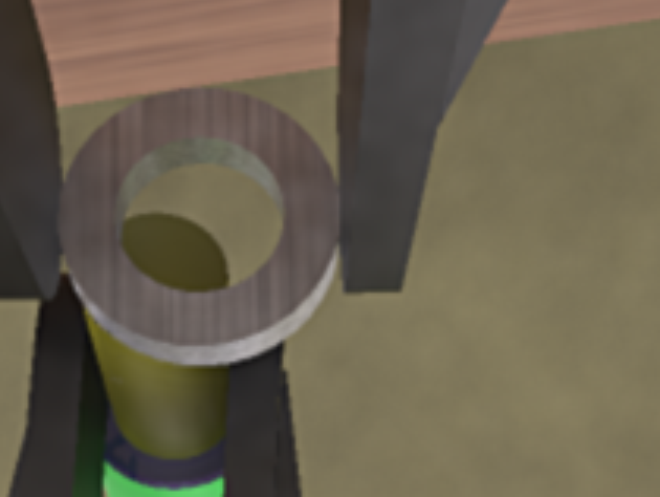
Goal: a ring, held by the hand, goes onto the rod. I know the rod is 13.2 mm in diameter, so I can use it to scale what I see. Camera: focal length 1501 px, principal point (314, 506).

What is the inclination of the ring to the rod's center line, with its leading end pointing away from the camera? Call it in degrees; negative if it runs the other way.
+5
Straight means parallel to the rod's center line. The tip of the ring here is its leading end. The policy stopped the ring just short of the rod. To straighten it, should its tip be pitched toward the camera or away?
Its tip should be pitched toward the camera.
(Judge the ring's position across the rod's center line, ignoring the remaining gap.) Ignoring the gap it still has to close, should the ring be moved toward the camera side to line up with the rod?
Yes
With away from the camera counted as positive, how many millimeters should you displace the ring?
-2.6 mm
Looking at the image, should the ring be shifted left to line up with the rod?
Yes
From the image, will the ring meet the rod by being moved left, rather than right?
Yes
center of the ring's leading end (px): (202, 237)
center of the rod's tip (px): (153, 278)
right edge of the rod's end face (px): (228, 268)
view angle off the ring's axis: 25°
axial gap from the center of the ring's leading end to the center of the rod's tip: 1.2 mm
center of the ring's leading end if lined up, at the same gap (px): (152, 271)
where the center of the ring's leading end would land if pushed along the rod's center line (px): (203, 245)
